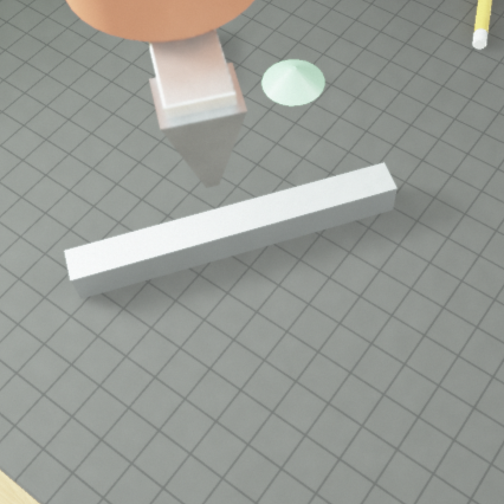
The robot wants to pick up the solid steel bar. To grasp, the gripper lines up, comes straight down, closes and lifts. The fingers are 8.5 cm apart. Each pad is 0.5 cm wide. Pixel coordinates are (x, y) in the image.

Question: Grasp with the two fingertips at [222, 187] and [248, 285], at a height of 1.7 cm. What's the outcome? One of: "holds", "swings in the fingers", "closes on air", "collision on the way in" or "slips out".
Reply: holds
